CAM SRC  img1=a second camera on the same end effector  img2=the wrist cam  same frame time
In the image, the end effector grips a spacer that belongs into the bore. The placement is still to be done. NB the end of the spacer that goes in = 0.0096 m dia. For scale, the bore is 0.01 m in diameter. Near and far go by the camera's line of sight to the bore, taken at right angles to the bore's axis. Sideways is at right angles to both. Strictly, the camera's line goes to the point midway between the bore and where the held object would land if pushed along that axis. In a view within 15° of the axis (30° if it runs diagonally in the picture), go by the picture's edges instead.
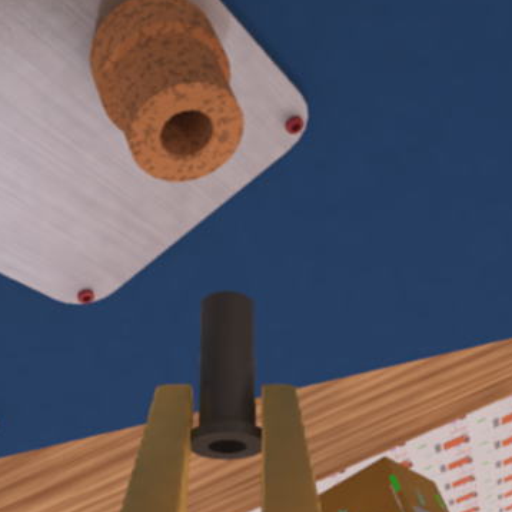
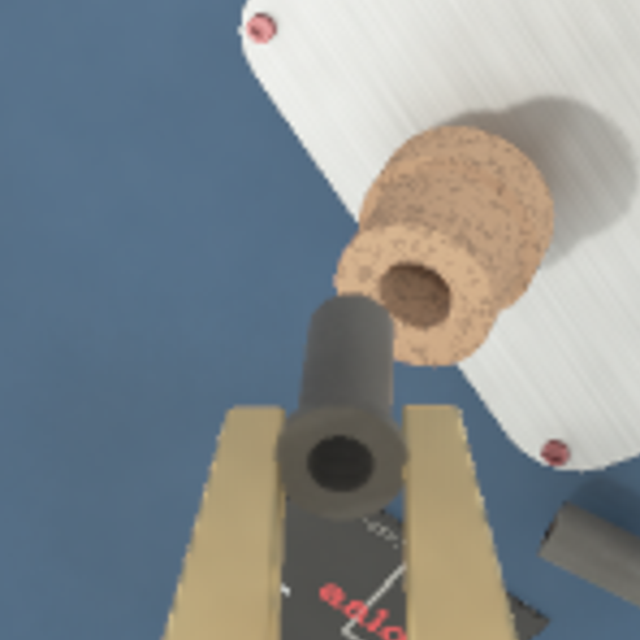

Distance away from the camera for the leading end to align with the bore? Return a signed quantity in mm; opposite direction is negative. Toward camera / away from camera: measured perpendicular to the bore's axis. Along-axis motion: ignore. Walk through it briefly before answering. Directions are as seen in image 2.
Image 2: leading end at [351, 332], bore at [414, 297]
Image 1: leading end at [227, 305], bore at [187, 135]
Let g be the gap along the axis, d the offset away from image 2's camera, and s the offset to the right in image 2
s ≈ -4.3 mm
In image 2 it looks 6.8 mm out along the axis: 0.61 g + 0.79 d + 0.01 s = 6.8
In image 1 it looks 29.0 mm out along the axis: 0.66 g - 0.58 d - 0.48 s = 29.0
Solving: g = 28.8 mm, d = -13.6 mm
=> 13.6
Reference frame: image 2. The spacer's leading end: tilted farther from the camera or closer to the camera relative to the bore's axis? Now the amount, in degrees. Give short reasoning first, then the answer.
Leading end at [351, 332]
20 mm back along its center line: [343, 426]
If it were straight, that would be at [284, 439]
The difference has a component of 34.7 px closer to the camera
At about 7.21 px/mm, that's 34.7 / 7.21 = 4.8 mm
Its back end leans asin(4.8 / 20) = 14° that way, so its leading end points farther from the camera
=> 14° farther
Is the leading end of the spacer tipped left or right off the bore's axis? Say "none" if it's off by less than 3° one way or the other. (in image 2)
Left
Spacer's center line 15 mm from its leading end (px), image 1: [227, 380]
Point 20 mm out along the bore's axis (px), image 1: [219, 211]
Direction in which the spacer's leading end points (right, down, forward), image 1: [-0.02, -0.92, 0.39]
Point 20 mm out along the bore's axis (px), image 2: [362, 386]
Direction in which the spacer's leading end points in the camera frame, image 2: [-0.02, -0.30, 0.95]
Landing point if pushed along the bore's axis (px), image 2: [430, 204]
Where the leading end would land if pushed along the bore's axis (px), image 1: [183, 195]
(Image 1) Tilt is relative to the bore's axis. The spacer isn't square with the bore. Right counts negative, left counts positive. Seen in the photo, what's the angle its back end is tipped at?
19°
